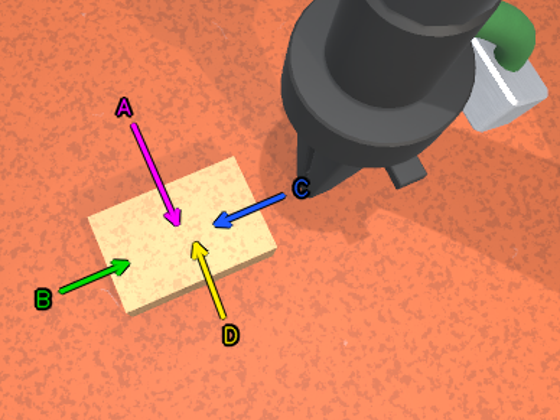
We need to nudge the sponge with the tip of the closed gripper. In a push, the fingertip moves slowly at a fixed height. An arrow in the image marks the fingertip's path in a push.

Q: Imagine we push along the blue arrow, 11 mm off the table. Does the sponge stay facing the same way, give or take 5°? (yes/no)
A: yes
